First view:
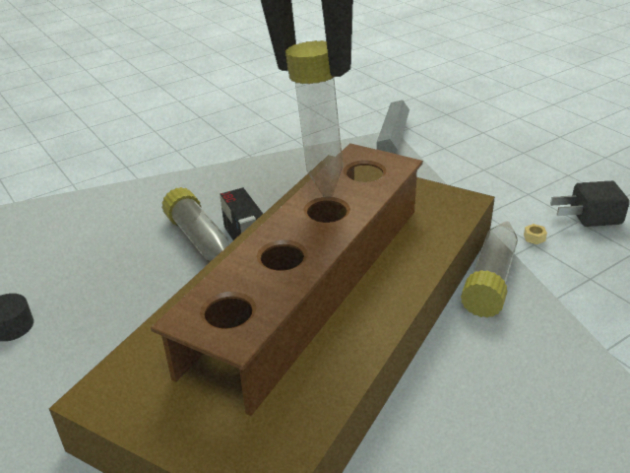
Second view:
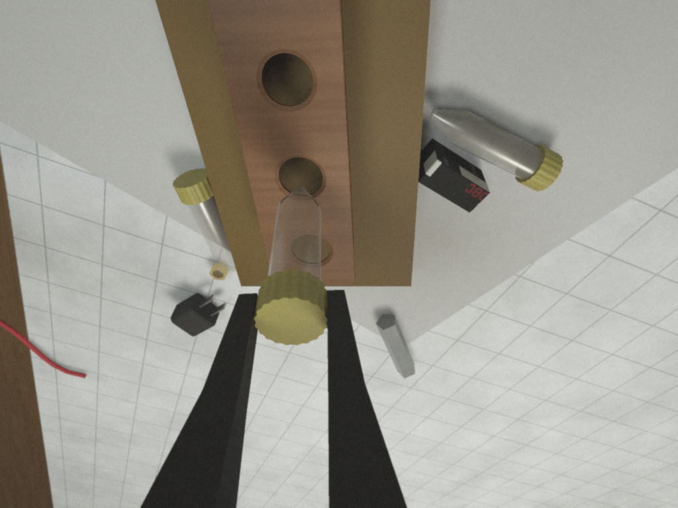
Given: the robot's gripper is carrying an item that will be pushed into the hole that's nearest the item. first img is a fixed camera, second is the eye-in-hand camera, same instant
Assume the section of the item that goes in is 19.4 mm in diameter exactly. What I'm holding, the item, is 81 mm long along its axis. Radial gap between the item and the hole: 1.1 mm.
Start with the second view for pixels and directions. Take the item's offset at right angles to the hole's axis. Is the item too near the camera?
No
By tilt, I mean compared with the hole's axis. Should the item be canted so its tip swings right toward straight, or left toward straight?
Right
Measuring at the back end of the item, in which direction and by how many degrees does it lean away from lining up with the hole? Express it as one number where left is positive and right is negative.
-5.3°
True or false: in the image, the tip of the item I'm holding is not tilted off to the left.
False
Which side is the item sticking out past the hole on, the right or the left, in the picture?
right
